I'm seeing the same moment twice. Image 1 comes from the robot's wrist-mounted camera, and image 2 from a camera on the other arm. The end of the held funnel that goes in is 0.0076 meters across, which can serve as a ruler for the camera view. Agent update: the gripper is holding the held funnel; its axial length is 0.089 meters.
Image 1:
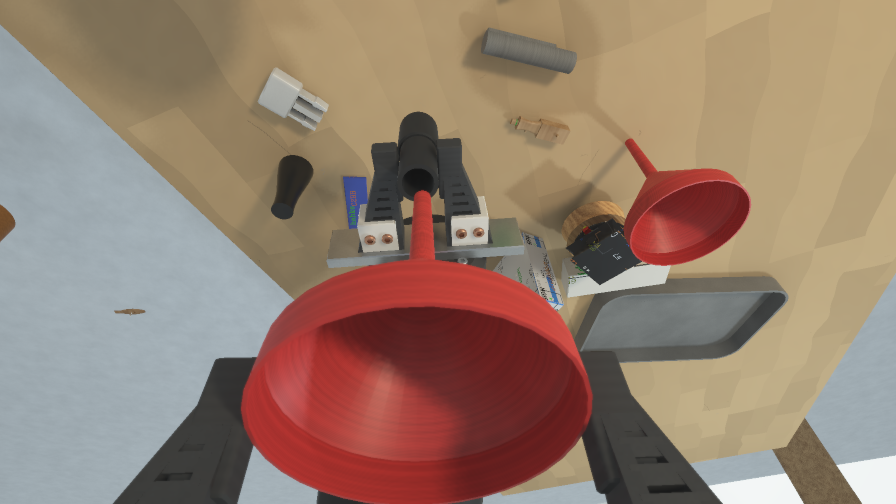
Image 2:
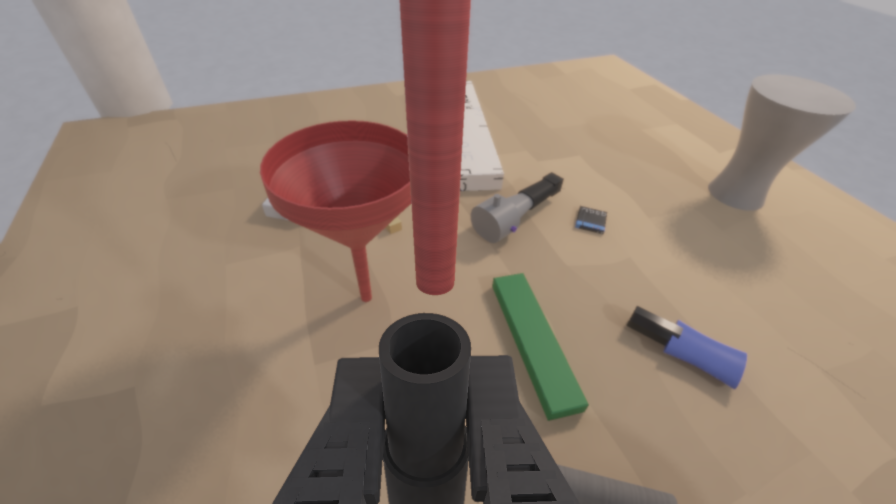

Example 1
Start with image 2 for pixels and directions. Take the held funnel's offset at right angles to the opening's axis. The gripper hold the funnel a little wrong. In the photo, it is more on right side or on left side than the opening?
Right side

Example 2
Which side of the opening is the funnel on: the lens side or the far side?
the far side
